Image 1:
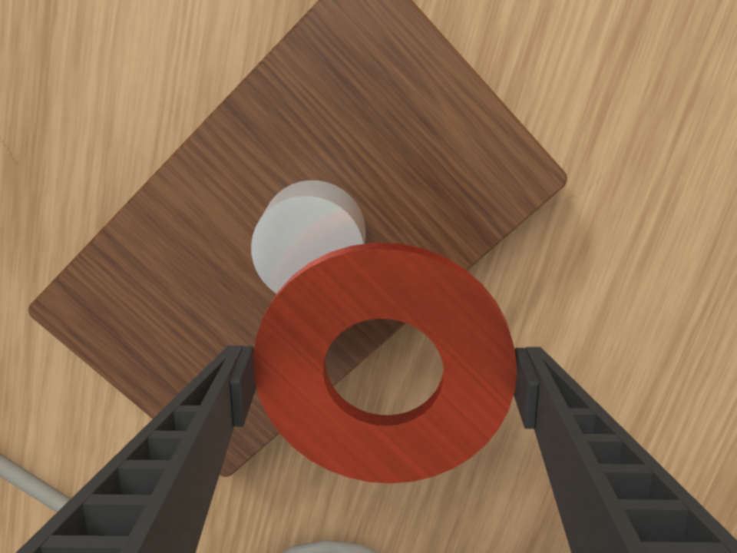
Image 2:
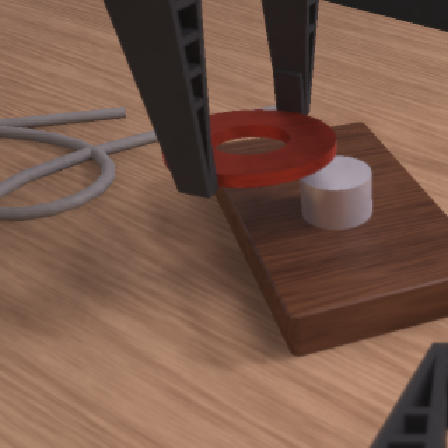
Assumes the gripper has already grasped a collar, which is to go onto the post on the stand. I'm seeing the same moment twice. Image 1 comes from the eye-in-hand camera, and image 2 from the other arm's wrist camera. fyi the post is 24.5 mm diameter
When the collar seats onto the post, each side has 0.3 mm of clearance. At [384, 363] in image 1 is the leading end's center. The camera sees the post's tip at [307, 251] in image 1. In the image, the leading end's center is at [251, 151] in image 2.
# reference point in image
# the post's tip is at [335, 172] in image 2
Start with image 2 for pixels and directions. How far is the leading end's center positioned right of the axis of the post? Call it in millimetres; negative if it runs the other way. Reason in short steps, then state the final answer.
Leading end at [251, 151], post at [335, 172]
Gap along the axis ≈ 11.4 mm
Pushed straight on, it lands at [255, 182]
Its miss has a component of 81.1 px left
Scale that way ≈ 3.02 px/mm
Offset = 81.1 / 3.02 = 26.9 mm
Final answer: -26.9
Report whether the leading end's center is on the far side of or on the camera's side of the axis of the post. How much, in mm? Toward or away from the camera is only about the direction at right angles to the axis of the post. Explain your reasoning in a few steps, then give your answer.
Image 2: leading end at [251, 151], post at [335, 172]
Image 1: leading end at [384, 363], post at [307, 251]
Let g be the gap along the axis, d the offset away from image 2's camera, and s the offset to the right in image 2
s ≈ -26.8 mm
In image 2 it looks 7.3 mm out along the axis: 0.88 g + 0.47 d + 0.03 s = 7.3
In image 1 it looks 22.7 mm across the axis (right is positive): -0.68 d - 0.74 s = 22.7
Solving: g = 11.5 mm, d = -4.2 mm
Final answer: 4.2 mm to the camera's side
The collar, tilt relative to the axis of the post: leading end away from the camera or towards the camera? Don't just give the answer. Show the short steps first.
Leading end at [251, 151]
10 mm back along its center line: [248, 122]
If it were straight, that would be at [248, 123]
The difference has a component of 0.9 px away from the camera
At about 1.34 px/mm, that's 0.9 / 1.34 = 0.7 mm
Its tail end leans asin(0.7 / 10) = 4° that way, so its leading end points towards the camera
Final answer: Towards
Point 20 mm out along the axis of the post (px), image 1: [297, 282]
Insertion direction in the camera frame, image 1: [0.02, -0.34, 0.94]
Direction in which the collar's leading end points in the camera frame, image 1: [0.08, -0.36, 0.93]
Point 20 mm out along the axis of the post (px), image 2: [333, 118]
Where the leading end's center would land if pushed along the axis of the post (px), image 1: [384, 341]
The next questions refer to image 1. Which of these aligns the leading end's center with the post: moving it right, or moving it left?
Left
